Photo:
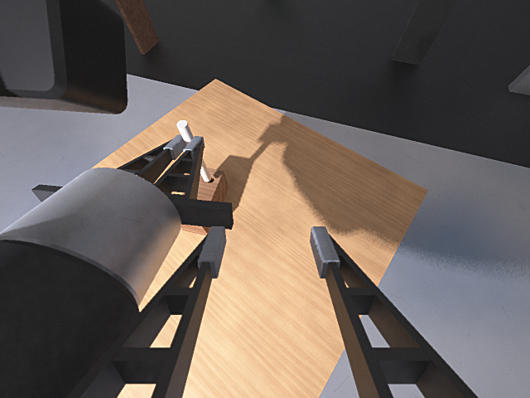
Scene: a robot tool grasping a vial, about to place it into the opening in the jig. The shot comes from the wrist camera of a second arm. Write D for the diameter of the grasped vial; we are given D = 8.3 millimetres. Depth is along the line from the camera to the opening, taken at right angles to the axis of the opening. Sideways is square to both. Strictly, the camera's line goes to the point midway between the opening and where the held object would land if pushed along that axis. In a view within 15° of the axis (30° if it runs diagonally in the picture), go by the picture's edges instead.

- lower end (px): [207, 178]
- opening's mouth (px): [210, 178]
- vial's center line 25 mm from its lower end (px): [201, 165]
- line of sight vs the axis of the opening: 36°
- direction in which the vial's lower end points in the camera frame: [0.02, 0.47, 0.88]
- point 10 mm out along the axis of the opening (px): [208, 173]
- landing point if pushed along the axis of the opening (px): [209, 182]
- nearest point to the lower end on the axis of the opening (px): [208, 175]
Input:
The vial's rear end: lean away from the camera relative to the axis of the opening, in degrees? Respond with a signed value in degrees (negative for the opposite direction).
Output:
0
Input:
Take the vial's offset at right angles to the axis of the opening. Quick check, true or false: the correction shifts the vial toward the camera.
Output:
False
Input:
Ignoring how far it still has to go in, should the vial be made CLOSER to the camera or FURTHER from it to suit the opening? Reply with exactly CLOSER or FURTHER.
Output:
FURTHER
